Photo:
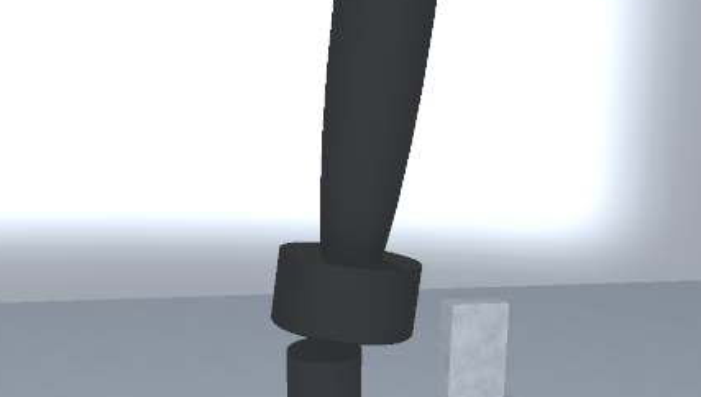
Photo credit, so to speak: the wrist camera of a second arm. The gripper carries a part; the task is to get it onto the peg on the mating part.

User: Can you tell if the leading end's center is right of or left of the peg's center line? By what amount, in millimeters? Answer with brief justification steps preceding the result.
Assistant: Leading end at (342, 327), peg at (324, 349)
Gap along the axis ≈ 3.1 mm
Pushed straight on, it lands at (341, 350)
Its miss has a component of 17.5 px right
Scale that way ≈ 8.13 px/mm
Offset = 17.5 / 8.13 = 2.2 mm
Answer: right, 2.2 mm
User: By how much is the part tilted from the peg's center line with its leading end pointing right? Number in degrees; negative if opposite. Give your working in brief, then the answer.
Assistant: Leading end at (342, 327)
30 mm back along its center line: (374, 83)
If it were straight, that would be at (343, 81)
The difference has a component of 31.3 px right
At about 8.59 px/mm, that's 31.3 / 8.59 = 3.6 mm
Its rear end leans asin(3.6 / 30) = 7° that way, so its leading end points left
Answer: -7
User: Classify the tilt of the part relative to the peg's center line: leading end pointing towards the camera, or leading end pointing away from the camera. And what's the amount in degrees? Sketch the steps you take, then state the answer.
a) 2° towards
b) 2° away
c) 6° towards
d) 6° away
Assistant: If it were straight, the part would be seen about 71° from end-on
It's seen about 77° from end-on
Its rear end leans 77 - 71 = 6° away from the camera, so its leading end points towards the camera
Answer: c
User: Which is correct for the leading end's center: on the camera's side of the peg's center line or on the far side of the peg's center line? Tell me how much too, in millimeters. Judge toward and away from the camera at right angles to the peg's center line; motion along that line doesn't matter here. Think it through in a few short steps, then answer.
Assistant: Leading end at (342, 327), peg at (324, 349)
Gap along the axis ≈ 3.1 mm
Pushed straight on, it lands at (341, 350)
Its miss has a component of 1.8 px towards the camera
Scale that way ≈ 2.83 px/mm
Offset = 1.8 / 2.83 = 0.6 mm
Answer: camera's side, 0.6 mm
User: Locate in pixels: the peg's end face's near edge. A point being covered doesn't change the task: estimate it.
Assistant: (324, 362)
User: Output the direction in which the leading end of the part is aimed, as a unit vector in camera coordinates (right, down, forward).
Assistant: [-0.15, 0.98, 0.15]
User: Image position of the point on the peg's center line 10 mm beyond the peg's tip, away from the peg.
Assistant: (324, 272)
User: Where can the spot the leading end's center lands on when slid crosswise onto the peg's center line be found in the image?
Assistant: (324, 325)
